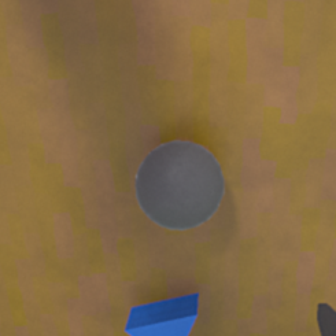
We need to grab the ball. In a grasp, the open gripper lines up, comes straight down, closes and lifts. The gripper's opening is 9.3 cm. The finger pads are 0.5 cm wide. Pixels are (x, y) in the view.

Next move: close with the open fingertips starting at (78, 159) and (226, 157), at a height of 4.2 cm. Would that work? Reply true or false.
false
